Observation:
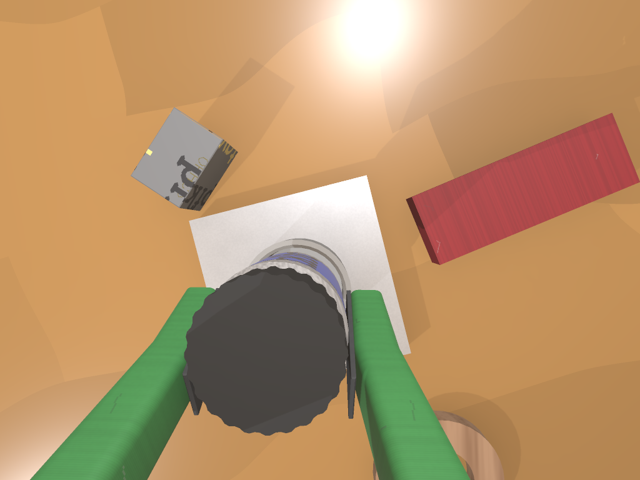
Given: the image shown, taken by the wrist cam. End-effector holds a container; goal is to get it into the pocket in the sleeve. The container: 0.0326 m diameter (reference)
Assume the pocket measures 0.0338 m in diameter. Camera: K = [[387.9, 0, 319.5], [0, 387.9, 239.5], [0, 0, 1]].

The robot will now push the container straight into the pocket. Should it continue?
Yes. It's lined up and straight, so slide it straight in.

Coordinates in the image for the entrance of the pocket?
(296, 295)

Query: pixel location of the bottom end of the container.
(292, 301)

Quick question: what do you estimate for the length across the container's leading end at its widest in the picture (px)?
87 px

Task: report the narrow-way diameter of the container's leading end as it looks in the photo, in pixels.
86 px

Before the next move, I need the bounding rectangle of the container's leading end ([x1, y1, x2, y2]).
[249, 257, 335, 344]

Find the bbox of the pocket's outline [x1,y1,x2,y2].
[249, 248, 343, 341]

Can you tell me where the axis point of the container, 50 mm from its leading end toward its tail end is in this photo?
(268, 348)

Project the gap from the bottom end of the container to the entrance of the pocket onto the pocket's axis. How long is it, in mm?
Can't tell exactly when looking along the axis: probably 5 to 20 mm. A look from the side would settle it.

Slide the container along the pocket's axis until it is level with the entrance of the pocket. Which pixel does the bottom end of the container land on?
(295, 295)

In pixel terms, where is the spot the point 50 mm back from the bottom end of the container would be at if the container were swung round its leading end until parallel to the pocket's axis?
(269, 348)
